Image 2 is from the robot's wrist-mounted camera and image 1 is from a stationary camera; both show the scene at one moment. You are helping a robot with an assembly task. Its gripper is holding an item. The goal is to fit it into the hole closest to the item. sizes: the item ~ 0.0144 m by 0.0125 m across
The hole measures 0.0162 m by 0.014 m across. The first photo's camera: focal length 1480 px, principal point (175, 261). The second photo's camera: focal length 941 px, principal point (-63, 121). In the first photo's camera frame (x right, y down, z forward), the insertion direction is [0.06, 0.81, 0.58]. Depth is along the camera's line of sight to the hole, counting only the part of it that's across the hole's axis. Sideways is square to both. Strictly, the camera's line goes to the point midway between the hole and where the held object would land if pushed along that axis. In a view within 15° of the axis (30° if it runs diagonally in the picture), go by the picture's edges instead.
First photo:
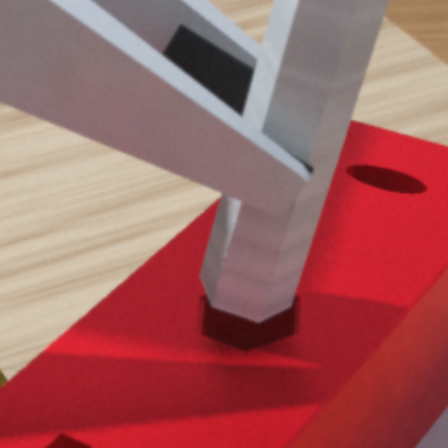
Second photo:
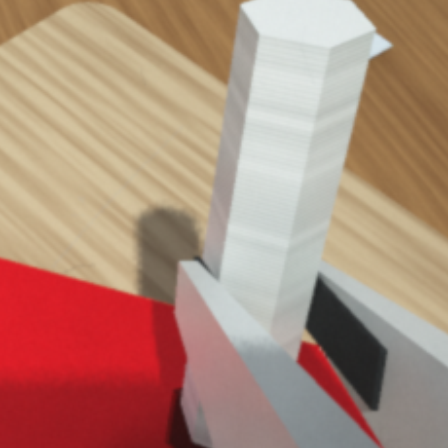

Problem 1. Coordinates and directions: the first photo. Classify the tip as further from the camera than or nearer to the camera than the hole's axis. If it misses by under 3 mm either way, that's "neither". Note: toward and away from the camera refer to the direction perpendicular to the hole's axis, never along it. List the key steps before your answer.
The first photo: tip at (244, 291), hole at (248, 314)
The second photo: tip at (228, 419), hole at (219, 430)
Let g be the gap along the axis, d the offset away from the first photo's camera, and s the offset to the right in the first photo
s ≈ -0.4 mm
In the first photo it looks 3.5 mm out along the axis: 0.79 g + 0.61 d = 3.5
In the second photo it looks 2.0 mm out along the axis: 0.49 g - 0.69 d + 0.53 s = 2.0
Solving: g = 4.5 mm, d = 0.0 mm
Answer: neither

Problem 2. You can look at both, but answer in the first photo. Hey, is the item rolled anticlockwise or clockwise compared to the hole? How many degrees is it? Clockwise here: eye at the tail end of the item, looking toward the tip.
anticlockwise, 19 degrees

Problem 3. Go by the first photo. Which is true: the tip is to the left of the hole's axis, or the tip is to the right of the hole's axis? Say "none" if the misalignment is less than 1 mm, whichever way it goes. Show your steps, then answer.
Tip at (244, 291), hole at (248, 314)
Gap along the axis ≈ 4.5 mm
Pushed straight in, it lands at (245, 314)
Its miss has a component of 2.8 px to the left
Scale that way ≈ 6.61 px/mm
Offset = 2.8 / 6.61 = 0.4 mm
Answer: none

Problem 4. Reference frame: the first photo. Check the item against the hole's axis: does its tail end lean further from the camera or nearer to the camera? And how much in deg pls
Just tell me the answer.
nearer, 1 degree

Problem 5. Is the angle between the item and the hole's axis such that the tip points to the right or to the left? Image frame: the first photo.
left

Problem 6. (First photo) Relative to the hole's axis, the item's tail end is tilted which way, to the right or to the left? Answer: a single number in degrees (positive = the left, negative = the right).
-15
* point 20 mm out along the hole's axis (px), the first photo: (244, 203)
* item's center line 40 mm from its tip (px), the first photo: (313, 59)
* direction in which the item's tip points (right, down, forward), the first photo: [-0.20, 0.79, 0.58]
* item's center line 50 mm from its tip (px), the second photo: (281, 144)
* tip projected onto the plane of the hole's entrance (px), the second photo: (221, 432)
